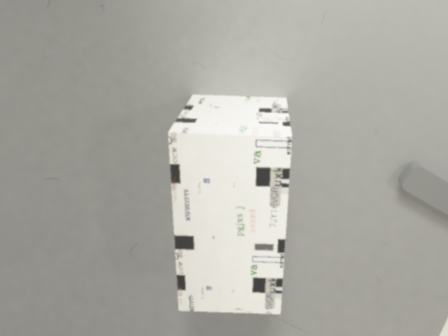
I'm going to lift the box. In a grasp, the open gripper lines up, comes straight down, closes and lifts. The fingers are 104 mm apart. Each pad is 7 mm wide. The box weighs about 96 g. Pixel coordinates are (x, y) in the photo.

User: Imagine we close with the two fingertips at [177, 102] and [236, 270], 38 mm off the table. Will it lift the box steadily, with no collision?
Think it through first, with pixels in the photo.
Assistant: Way in: a finger hits the box at [238, 312].
Answer: No
